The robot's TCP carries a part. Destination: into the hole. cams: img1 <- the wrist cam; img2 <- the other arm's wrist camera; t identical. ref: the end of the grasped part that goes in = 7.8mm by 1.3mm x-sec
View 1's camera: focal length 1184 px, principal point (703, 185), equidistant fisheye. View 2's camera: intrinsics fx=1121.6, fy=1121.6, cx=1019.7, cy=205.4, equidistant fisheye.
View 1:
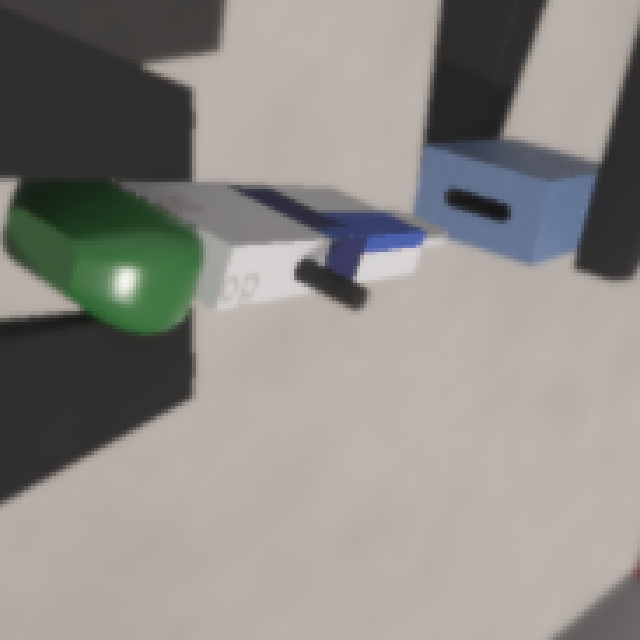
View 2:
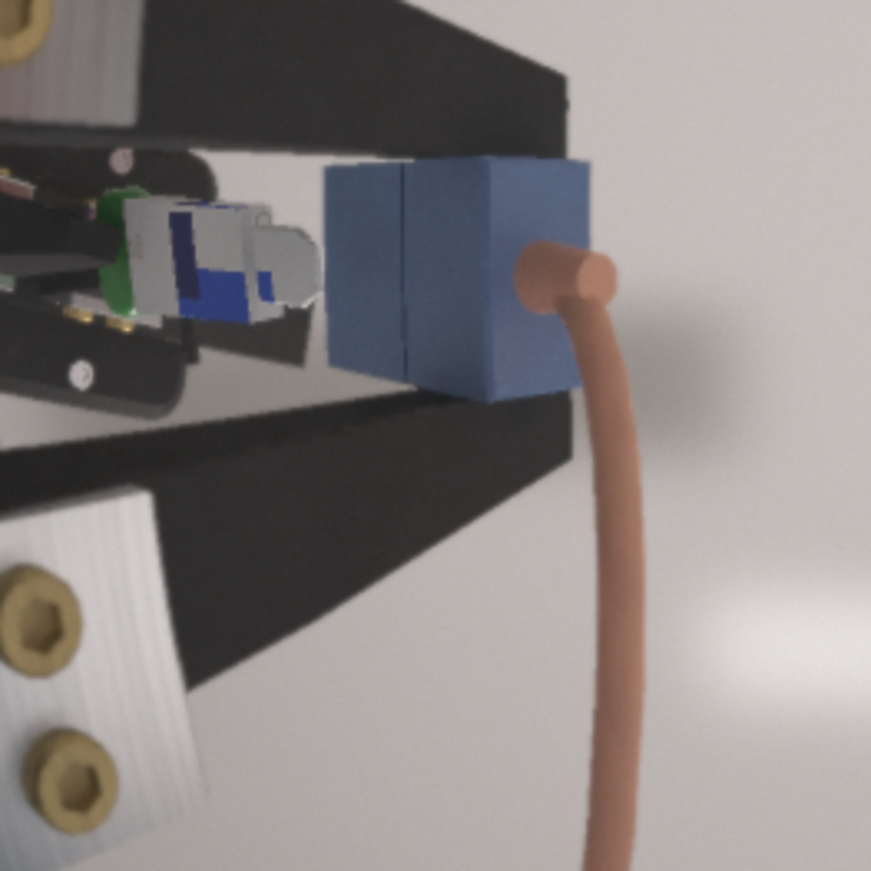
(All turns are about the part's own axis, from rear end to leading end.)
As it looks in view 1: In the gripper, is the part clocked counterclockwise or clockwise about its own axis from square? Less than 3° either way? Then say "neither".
Clockwise
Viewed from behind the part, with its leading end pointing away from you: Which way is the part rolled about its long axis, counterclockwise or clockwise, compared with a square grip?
Clockwise
